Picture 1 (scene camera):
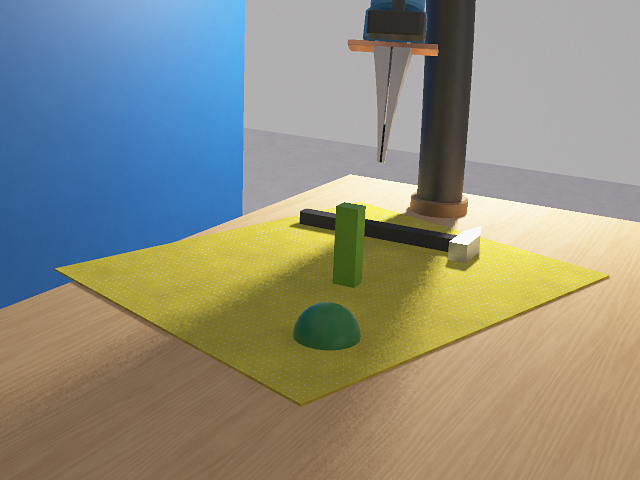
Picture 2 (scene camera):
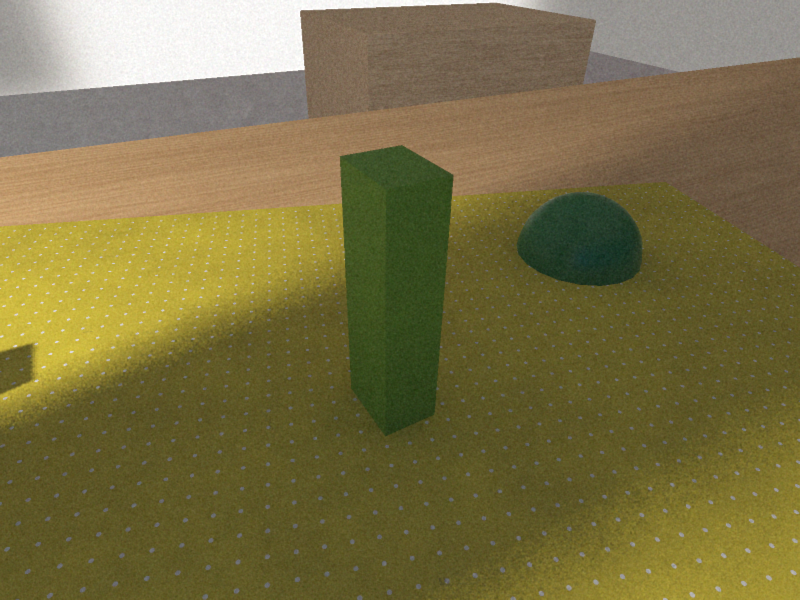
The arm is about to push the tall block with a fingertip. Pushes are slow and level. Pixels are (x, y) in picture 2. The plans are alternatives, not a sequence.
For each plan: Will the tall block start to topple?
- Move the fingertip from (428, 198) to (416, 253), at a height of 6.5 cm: Yes.
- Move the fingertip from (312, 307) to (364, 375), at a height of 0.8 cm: No.
